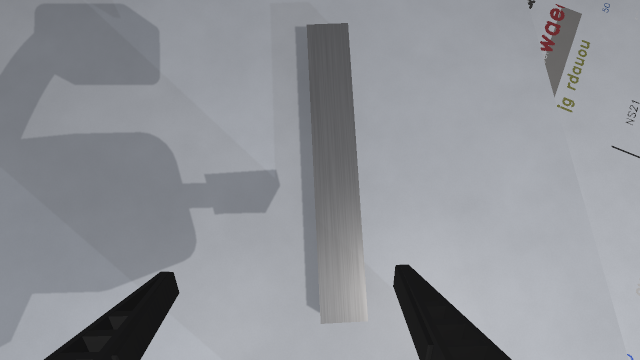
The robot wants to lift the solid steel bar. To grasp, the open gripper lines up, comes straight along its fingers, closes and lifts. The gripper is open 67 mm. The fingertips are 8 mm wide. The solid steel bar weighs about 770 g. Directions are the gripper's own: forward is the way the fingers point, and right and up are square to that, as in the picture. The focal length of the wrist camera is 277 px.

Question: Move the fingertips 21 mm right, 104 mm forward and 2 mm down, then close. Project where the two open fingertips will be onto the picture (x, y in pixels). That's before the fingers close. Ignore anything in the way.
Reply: (281, 169) and (382, 166)

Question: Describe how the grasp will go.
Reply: It's held firmly, and lifts cleanly.

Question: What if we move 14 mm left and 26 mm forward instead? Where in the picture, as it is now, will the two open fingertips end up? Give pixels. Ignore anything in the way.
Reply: (171, 234) and (341, 229)

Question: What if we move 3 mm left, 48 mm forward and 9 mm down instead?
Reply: (220, 223) and (360, 219)
